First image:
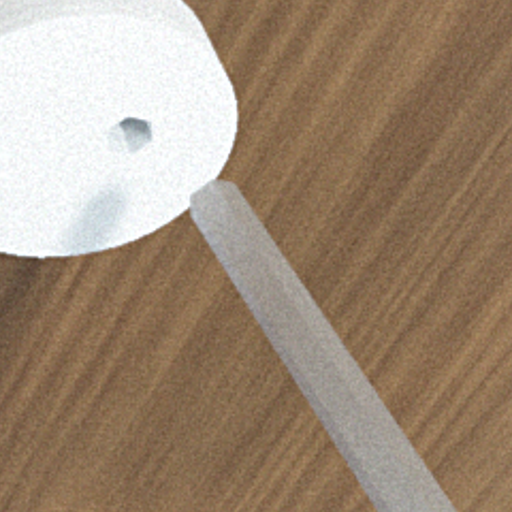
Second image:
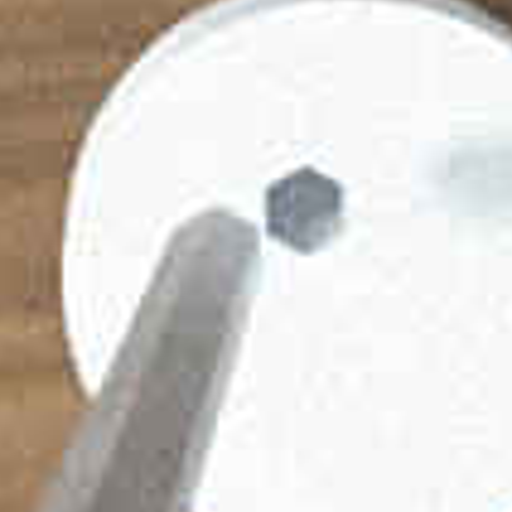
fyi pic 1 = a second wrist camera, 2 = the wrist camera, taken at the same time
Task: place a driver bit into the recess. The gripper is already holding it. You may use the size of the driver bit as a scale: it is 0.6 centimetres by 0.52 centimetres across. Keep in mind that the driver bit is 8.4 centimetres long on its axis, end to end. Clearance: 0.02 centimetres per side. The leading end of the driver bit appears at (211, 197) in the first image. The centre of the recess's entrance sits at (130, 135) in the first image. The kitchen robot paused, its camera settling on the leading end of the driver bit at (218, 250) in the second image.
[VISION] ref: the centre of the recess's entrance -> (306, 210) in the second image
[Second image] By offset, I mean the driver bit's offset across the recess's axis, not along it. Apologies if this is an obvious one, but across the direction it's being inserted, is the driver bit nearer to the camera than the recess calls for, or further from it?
nearer

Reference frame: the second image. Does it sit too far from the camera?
No.

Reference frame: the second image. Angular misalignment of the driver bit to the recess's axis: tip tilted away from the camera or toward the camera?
Away

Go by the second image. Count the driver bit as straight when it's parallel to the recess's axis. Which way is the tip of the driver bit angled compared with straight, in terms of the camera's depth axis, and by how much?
Away from the camera, 4°

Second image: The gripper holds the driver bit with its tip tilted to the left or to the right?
The tip is tilted to the right.
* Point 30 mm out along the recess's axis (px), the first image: (205, 322)
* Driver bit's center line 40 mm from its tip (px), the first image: (383, 460)
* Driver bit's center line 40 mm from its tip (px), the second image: (144, 442)
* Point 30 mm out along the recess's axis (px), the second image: (336, 358)
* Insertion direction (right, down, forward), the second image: [0.08, -0.08, 0.99]
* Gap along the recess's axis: 16 mm
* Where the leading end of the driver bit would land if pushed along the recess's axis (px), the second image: (212, 178)
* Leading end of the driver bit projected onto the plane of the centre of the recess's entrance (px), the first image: (169, 101)

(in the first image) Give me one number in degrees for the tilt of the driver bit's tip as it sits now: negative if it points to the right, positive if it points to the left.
+7°

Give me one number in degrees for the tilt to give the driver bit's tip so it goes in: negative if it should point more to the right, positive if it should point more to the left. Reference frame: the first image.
-7°
